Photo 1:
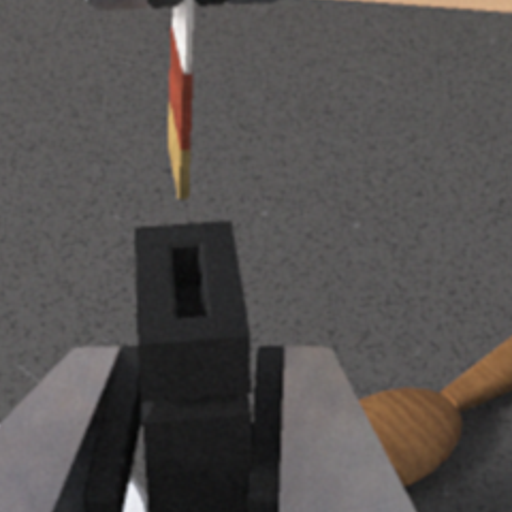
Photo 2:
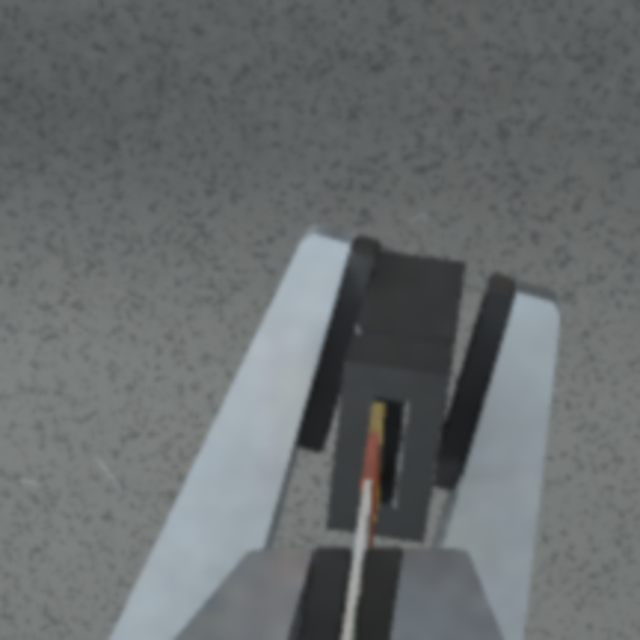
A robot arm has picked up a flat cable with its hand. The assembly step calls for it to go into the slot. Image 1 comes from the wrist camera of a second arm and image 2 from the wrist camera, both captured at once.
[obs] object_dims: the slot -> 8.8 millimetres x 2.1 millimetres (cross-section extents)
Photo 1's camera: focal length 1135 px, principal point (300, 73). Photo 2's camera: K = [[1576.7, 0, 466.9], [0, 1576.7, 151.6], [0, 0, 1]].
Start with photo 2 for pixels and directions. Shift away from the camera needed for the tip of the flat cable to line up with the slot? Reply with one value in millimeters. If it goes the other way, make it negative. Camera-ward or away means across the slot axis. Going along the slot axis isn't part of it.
4.0

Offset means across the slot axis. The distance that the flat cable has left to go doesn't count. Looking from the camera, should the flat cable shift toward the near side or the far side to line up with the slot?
Far side

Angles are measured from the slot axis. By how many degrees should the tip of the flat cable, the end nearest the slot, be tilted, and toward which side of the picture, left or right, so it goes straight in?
3° to the right

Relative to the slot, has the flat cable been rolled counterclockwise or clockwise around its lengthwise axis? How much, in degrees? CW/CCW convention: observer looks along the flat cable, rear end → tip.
3° counterclockwise

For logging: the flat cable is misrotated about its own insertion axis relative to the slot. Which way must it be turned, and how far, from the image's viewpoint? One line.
clockwise 3 degrees
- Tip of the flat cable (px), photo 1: (178, 171)
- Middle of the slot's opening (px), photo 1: (188, 277)
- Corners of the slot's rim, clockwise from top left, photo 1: (171, 244), (198, 242), (207, 313), (176, 316)
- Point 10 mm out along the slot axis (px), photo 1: (183, 158)
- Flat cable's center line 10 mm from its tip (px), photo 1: (181, 49)
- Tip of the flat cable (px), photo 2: (375, 449)
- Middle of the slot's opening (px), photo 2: (384, 454)
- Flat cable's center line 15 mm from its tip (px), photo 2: (359, 576)
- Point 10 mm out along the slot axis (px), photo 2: (368, 525)
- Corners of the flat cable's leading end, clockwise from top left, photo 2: (373, 402), (383, 402), (378, 494), (368, 494)
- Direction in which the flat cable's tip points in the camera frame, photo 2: [0.01, -0.35, 0.94]
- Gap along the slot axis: 6.6 mm
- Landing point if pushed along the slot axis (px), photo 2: (386, 405)
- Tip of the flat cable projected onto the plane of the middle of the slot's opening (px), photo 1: (181, 246)
